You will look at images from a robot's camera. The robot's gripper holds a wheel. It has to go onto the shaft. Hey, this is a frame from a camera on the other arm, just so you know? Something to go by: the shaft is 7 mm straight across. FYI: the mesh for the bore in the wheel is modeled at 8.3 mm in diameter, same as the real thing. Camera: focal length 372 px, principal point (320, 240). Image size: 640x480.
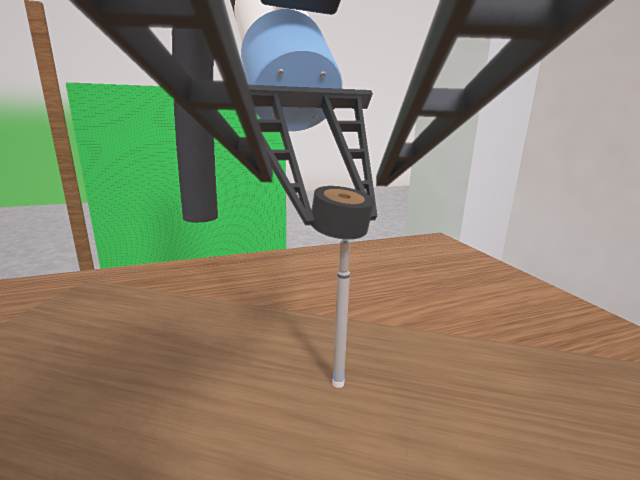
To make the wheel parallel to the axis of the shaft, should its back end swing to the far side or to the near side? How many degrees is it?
Far side, 6°
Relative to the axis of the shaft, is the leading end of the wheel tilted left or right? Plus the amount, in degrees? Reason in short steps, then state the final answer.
Leading end at (338, 226)
20 mm back along its center line: (344, 197)
If it were straight, that would be at (339, 196)
The difference has a component of 4.4 px right
At about 1.6 px/mm, that's 4.4 / 1.6 = 2.8 mm
Its back end leans asin(2.8 / 20) = 8° that way, so its leading end points left
Answer: Left, 8°
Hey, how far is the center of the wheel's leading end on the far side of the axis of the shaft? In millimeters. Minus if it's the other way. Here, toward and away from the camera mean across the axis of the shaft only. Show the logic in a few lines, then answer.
Leading end at (338, 226), shaft at (345, 239)
Gap along the axis ≈ 12.6 mm
Pushed straight on, it lands at (337, 245)
Its miss has a component of 5.5 px to the near side
Scale that way ≈ 0.5 px/mm
Offset = 5.5 / 0.5 = 11.0 mm
Answer: -11.0
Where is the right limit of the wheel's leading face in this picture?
(367, 231)
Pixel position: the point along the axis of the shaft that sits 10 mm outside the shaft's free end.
(345, 225)
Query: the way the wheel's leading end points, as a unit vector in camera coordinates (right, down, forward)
[-0.15, 0.89, 0.43]
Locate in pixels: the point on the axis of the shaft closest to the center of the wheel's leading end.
(346, 222)
